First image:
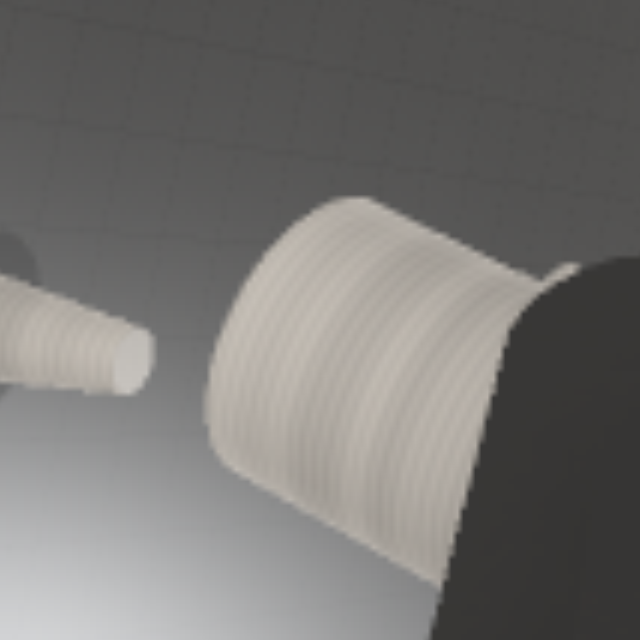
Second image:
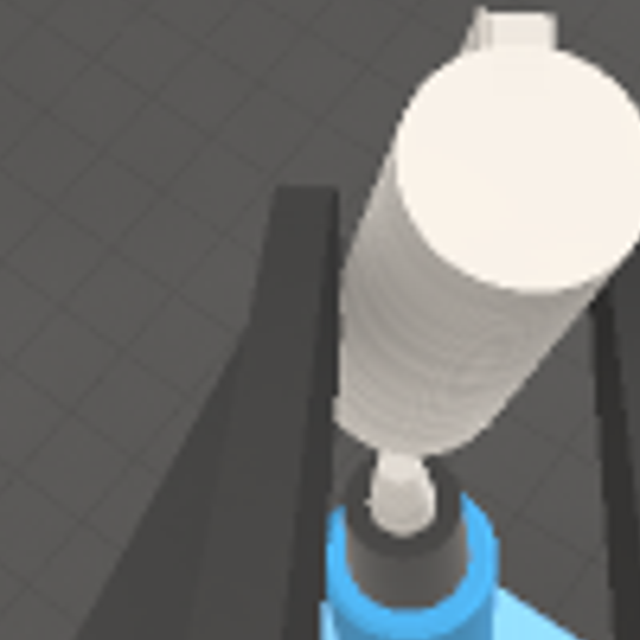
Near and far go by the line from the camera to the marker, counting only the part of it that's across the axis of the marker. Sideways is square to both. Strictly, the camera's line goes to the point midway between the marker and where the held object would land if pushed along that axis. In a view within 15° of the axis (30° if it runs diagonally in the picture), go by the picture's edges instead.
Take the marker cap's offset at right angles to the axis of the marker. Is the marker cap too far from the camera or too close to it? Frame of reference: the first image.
Too far from the camera, by 4.1 mm.
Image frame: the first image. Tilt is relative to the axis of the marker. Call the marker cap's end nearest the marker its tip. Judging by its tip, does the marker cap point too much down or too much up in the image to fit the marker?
up
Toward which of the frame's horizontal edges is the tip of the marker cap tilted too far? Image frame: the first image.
Toward the top edge
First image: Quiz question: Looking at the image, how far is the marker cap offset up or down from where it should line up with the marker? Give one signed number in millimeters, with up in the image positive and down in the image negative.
+2.5 mm
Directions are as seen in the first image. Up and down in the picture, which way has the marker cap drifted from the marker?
Up
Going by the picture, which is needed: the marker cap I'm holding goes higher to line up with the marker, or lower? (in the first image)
lower
